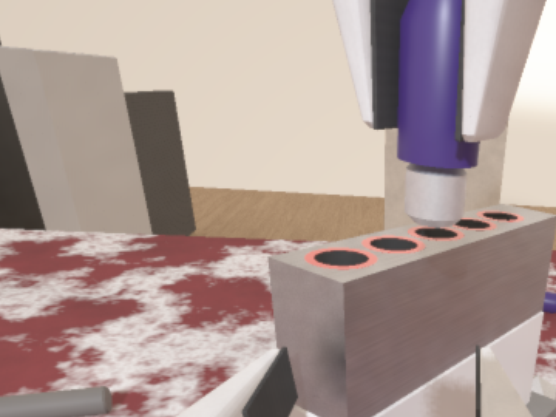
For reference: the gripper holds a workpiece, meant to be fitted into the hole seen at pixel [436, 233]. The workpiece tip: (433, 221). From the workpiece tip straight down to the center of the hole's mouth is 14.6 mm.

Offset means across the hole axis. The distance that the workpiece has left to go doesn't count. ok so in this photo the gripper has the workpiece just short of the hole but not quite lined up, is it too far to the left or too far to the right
too far to the left
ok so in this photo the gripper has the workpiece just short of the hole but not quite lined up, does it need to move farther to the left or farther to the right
farther to the right
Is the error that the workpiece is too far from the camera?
No
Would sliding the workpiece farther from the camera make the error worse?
No
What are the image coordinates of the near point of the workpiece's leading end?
(433, 227)
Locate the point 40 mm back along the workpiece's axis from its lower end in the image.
(446, 26)
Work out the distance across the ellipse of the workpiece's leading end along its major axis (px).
41 px
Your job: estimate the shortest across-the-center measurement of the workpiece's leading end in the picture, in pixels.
11 px
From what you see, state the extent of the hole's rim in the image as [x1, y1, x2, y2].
[414, 227, 457, 238]
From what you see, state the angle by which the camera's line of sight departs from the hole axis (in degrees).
76°
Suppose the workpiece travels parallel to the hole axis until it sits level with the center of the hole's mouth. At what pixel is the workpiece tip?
(430, 279)
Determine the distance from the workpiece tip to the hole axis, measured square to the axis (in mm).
47.6 mm
